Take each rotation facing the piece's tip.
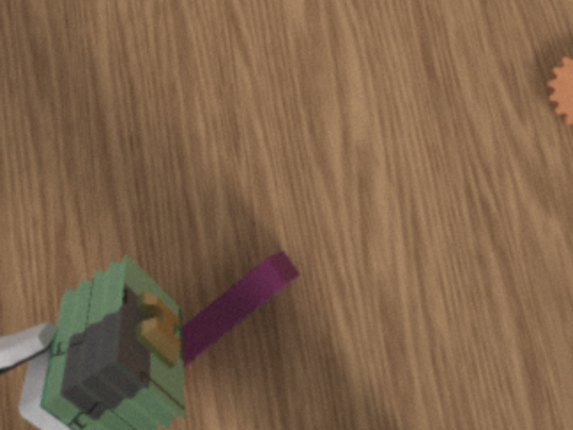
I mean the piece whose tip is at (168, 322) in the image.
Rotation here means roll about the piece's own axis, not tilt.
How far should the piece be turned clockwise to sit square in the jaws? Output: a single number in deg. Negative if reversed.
19
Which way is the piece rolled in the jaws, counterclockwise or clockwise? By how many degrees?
19° counterclockwise
